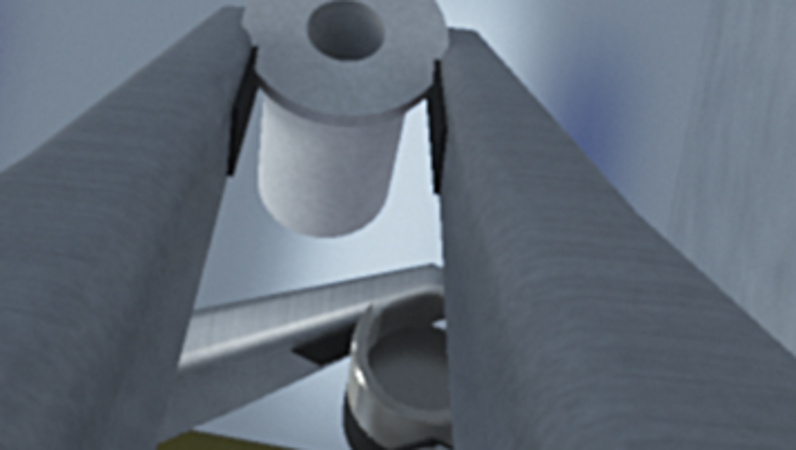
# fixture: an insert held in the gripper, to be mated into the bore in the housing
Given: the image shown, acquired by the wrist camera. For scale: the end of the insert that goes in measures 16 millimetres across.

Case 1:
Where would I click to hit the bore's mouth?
(427, 349)
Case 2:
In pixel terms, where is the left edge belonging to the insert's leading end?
(260, 166)
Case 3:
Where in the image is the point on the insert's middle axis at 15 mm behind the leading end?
(334, 107)
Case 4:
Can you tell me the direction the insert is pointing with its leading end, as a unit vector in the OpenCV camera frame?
[-0.12, 0.67, 0.73]
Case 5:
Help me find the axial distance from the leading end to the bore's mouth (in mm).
28
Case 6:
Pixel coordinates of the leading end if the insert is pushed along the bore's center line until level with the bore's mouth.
(313, 290)
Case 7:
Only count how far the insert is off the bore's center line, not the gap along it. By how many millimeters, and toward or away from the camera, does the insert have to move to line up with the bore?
5 mm toward the camera.
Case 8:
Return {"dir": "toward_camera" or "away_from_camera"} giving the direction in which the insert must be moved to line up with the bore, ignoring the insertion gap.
{"dir": "toward_camera"}
